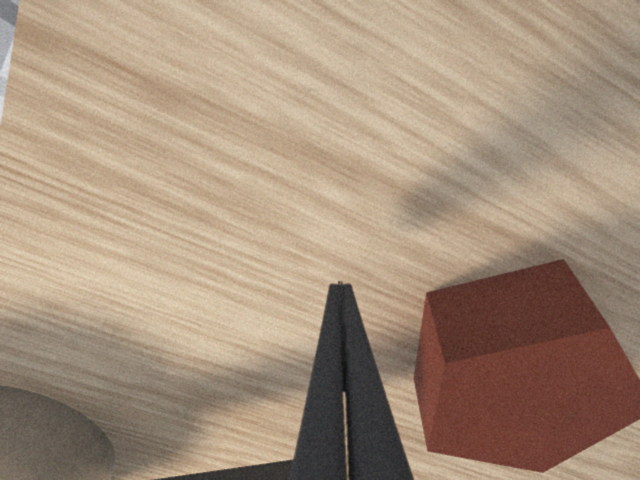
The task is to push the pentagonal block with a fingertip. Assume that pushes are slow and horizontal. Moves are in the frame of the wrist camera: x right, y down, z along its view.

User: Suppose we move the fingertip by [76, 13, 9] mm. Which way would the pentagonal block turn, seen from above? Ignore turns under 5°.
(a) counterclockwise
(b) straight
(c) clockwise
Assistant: c

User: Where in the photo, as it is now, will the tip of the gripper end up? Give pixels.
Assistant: [550, 329]
